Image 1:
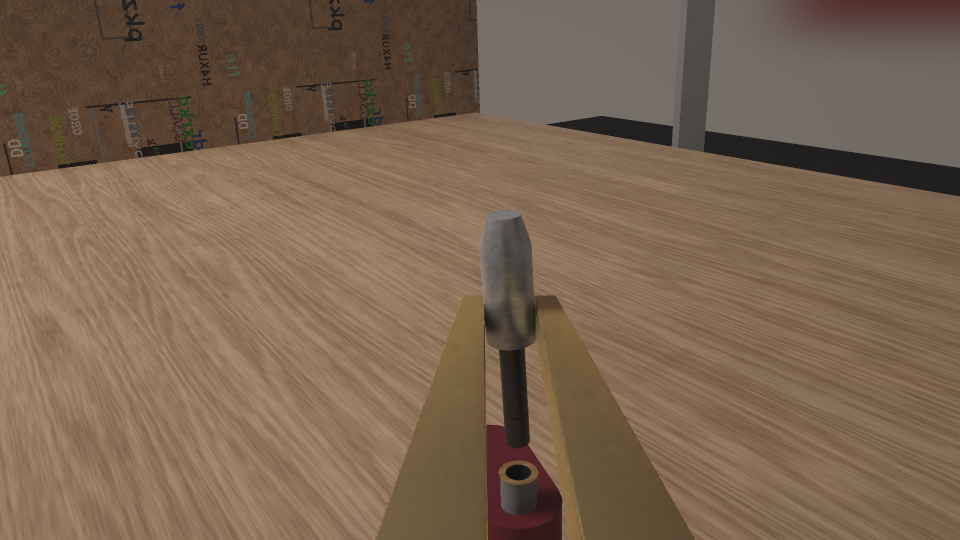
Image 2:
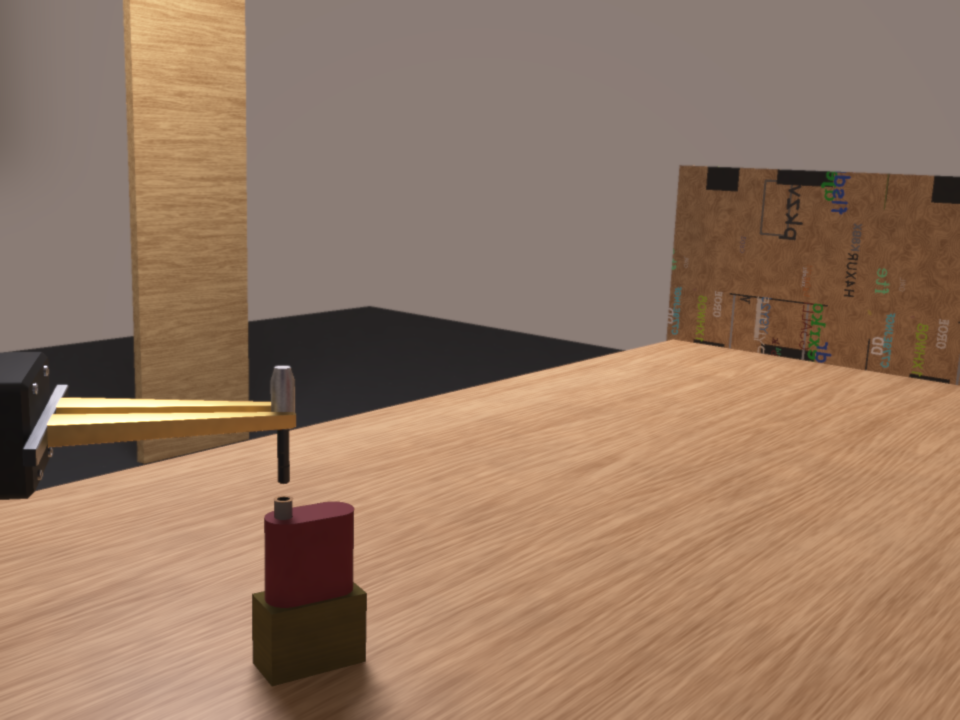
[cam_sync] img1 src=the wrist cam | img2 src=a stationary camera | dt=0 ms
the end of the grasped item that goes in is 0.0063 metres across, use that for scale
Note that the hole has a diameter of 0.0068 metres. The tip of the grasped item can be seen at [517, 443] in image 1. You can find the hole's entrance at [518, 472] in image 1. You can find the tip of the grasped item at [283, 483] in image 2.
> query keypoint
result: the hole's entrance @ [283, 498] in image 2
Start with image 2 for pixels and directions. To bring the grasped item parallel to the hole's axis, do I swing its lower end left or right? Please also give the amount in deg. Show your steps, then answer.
Lower end at [283, 483]
50 mm back along its center line: [282, 388]
If it were straight, that would be at [283, 389]
The difference has a component of 0.8 px left
At about 1.99 px/mm, that's 0.8 / 1.99 = 0.4 mm
Its rear end leans asin(0.4 / 50) = 0° that way
Answer: 0°

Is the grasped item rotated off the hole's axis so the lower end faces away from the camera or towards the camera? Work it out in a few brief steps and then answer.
If it were straight, the grasped item would be seen about 71° from end-on
It's seen about 74° from end-on
Its rear end leans 74 - 71 = 3° away from the camera, so its lower end points towards the camera
Answer: Towards

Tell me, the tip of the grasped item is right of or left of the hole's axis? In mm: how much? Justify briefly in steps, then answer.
Lower end at [283, 483], hole at [283, 498]
Gap along the axis ≈ 8.7 mm
Pushed straight in, it lands at [283, 498]
Its miss has a component of 0.3 px right
Scale that way ≈ 1.95 px/mm
Offset = 0.3 / 1.95 = 0.2 mm
Answer: Right, 0.2 mm

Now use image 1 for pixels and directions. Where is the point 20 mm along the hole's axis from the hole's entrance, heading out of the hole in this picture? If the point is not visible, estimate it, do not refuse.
[517, 405]

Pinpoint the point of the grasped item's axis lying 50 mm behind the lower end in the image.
[506, 261]

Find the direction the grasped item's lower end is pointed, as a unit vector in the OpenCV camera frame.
[0.07, 0.93, 0.35]

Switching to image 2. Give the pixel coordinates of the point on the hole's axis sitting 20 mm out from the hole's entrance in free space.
[283, 462]

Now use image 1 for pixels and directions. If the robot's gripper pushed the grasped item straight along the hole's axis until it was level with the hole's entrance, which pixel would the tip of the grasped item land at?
[518, 472]
